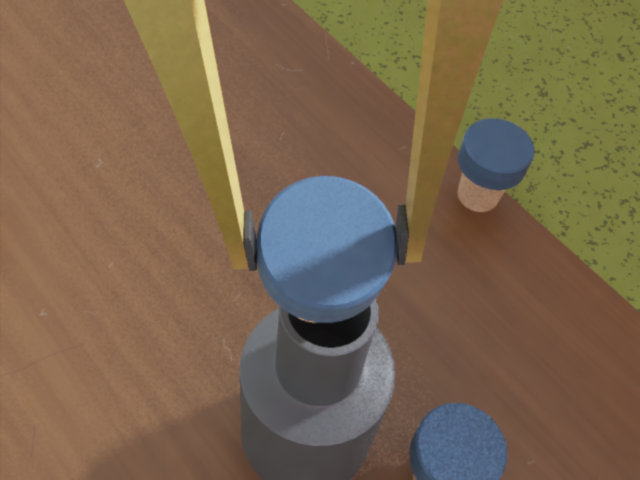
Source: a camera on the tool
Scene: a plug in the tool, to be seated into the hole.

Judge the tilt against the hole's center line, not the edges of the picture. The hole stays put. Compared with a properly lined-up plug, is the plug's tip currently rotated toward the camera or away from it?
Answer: The tip is rotated 13° away from the camera.
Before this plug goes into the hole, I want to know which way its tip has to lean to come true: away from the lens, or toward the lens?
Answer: Toward the lens
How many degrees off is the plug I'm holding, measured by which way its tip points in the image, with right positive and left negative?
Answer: -2°
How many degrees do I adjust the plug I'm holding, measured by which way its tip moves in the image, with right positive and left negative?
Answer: 2°
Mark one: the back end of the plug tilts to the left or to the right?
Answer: right
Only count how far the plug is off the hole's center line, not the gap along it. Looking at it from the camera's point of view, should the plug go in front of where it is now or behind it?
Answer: front
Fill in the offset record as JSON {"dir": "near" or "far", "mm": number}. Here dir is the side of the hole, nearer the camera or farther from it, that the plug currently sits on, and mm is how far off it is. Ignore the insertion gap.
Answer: {"dir": "far", "mm": 2.1}
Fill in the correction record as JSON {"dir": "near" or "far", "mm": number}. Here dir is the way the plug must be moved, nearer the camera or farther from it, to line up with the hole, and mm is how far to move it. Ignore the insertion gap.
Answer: {"dir": "near", "mm": 2.1}
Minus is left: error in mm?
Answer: -5.2 mm
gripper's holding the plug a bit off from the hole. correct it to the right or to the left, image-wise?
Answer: to the right
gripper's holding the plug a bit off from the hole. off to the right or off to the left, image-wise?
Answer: to the left
